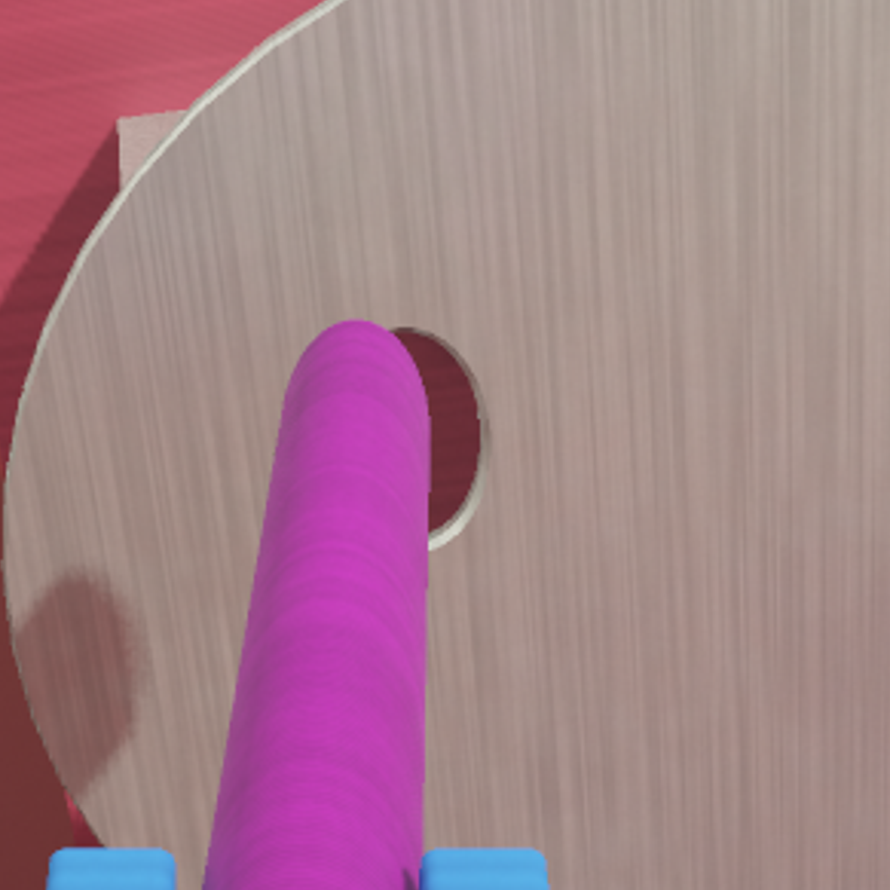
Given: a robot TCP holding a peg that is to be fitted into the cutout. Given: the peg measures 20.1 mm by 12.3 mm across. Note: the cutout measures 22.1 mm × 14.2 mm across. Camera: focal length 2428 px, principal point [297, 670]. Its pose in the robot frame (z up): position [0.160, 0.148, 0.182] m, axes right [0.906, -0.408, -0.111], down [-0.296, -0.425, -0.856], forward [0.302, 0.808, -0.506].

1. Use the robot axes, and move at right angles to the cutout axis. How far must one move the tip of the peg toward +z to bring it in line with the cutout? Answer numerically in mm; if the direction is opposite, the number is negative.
-13.5
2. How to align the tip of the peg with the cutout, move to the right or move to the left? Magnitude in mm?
Right, 4.4 mm
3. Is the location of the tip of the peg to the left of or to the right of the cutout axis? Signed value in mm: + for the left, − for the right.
4.4
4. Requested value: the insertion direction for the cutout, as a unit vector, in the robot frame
[0.34, 0.94, 0.00]
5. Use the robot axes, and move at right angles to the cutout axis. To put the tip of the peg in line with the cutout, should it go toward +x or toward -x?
+x
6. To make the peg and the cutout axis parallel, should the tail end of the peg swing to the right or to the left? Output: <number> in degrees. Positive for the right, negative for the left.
7
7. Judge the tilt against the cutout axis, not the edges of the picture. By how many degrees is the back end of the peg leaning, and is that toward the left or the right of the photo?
7°, toward the left.
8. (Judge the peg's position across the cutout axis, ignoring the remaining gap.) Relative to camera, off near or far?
Near
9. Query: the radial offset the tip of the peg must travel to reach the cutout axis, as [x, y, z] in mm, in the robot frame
[5.9, -2.1, -13.5]
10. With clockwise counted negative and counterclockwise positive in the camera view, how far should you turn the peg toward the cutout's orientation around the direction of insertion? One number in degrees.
+7°
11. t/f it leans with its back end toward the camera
true
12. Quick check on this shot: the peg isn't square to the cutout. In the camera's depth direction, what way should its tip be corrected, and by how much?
Toward the camera, 5°
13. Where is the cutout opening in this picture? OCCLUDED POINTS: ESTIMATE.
[408, 443]
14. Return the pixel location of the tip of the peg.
[354, 436]
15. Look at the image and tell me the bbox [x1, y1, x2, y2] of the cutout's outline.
[332, 334, 483, 546]
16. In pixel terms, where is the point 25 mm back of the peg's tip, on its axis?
[343, 562]
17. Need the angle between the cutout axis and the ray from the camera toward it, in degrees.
26°
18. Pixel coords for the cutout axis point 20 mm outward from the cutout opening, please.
[435, 539]
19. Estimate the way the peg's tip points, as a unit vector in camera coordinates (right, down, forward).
[0.05, -0.45, 0.89]
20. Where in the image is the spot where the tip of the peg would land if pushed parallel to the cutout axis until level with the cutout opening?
[327, 319]
